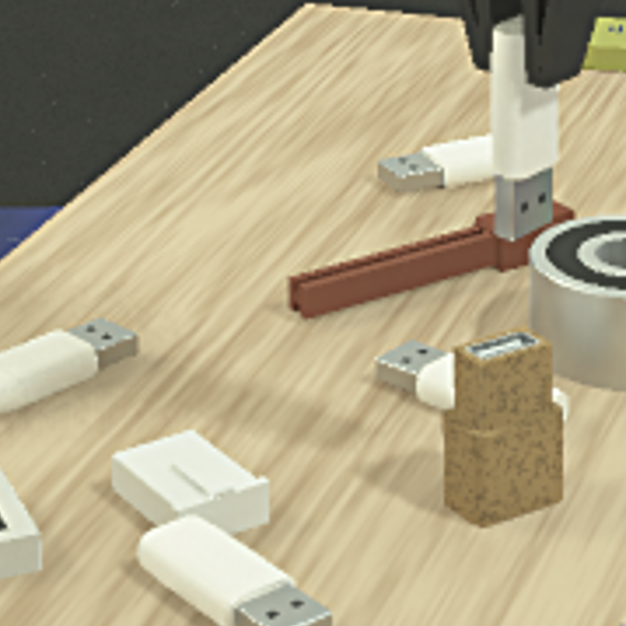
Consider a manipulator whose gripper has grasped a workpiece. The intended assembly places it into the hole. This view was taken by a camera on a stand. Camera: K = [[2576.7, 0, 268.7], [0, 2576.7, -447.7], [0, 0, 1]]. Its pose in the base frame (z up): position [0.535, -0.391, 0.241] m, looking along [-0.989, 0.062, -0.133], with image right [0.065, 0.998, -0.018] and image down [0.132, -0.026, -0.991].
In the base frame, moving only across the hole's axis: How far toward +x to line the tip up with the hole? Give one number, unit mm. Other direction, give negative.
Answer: 2
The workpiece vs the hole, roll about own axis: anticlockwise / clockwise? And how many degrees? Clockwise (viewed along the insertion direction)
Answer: Anticlockwise, 15.7 degrees
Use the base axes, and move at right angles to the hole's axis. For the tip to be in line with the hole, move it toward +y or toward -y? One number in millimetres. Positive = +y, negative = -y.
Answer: -4
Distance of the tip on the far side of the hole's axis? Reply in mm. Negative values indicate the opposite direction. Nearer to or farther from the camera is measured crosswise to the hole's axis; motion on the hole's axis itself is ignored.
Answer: 3
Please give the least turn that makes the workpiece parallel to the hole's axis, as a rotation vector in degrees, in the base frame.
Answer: [1, -1, 0]
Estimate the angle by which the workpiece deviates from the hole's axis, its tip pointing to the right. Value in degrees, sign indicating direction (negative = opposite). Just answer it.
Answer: -1.0
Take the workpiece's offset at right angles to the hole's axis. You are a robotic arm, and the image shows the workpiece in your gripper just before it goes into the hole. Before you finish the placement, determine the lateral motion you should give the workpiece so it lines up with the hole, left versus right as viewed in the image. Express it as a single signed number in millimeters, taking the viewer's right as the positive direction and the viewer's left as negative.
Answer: -4 mm
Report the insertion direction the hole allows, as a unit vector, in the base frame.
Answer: [0.00, 0.00, -1.00]
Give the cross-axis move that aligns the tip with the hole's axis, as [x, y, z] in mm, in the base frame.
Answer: [2.2, -4.3, 0.0]
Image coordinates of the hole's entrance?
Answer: (502, 345)
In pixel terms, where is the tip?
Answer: (523, 228)
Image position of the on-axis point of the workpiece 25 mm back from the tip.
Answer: (525, 100)
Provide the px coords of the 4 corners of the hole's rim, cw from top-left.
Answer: (467, 348), (521, 332), (538, 342), (483, 358)
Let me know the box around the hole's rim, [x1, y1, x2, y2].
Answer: [467, 332, 538, 358]
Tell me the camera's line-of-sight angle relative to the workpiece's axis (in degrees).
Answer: 66.4 degrees
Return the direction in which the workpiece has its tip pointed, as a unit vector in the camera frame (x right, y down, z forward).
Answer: [0.00, 0.99, 0.16]
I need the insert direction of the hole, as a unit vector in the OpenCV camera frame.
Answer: [0.02, 0.99, 0.13]
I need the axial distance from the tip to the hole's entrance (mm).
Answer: 22 mm
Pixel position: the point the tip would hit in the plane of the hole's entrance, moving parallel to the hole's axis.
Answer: (523, 339)
